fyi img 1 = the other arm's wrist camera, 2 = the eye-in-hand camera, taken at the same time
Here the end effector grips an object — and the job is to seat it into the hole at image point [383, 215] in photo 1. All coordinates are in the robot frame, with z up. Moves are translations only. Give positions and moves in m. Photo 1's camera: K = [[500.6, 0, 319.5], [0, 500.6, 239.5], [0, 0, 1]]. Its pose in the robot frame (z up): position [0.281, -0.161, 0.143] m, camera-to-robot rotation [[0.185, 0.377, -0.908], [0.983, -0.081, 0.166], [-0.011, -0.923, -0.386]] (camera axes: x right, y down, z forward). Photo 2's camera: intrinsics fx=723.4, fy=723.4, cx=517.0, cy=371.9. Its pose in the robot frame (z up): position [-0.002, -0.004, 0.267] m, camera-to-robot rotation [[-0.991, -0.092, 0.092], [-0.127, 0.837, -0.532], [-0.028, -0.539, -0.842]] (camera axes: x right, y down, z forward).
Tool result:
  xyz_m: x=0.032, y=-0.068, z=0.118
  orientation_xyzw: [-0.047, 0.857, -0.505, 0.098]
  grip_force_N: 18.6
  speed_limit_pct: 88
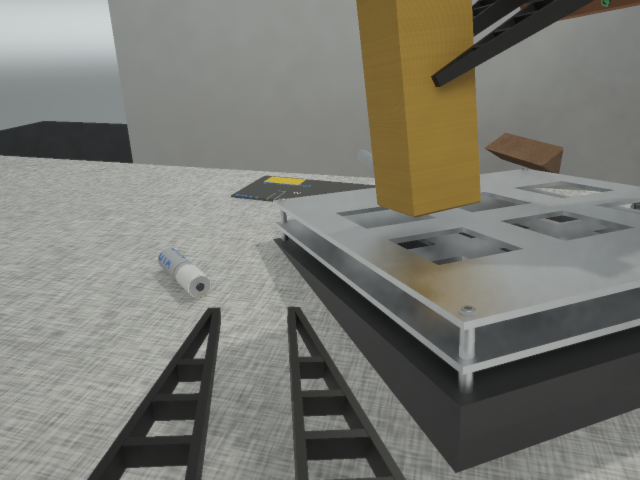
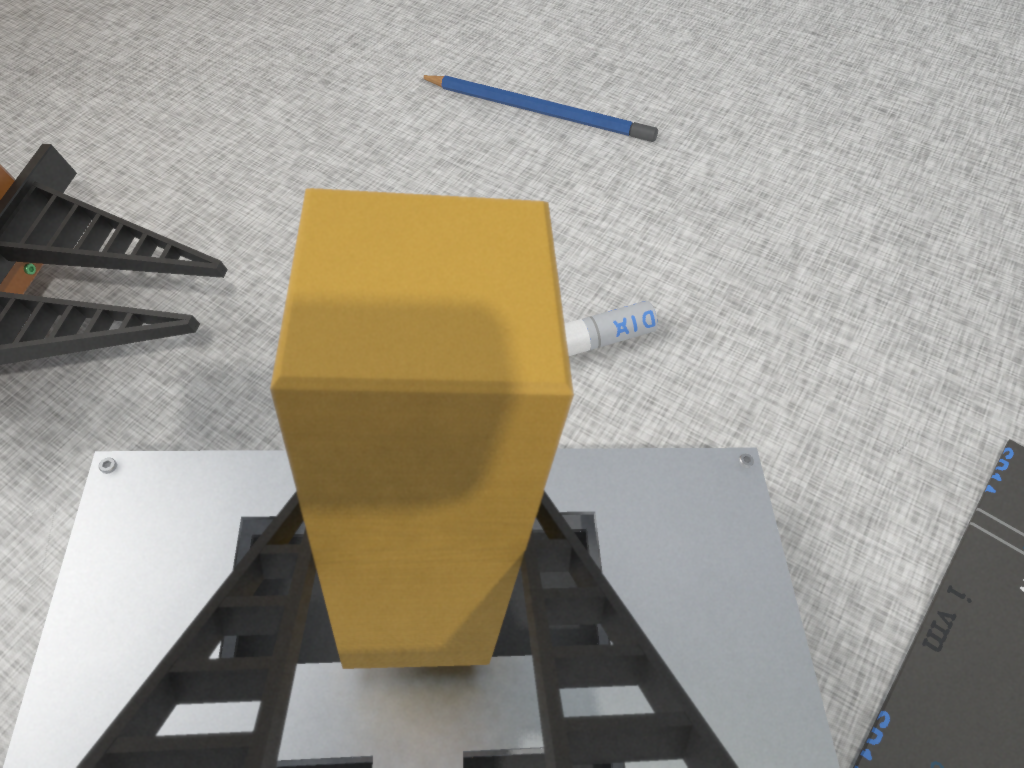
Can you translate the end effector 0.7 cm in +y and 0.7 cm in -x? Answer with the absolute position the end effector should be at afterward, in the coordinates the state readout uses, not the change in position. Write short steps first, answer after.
Now at x=0.032, y=-0.068, z=0.118
Move by x=-0.007, y=0.007, z=0.000
x: 0.032 - 0.007 = 0.025
y: -0.068 + 0.007 = -0.061
z: 0.118 + 0.000 = 0.118
=> x=0.025, y=-0.061, z=0.118
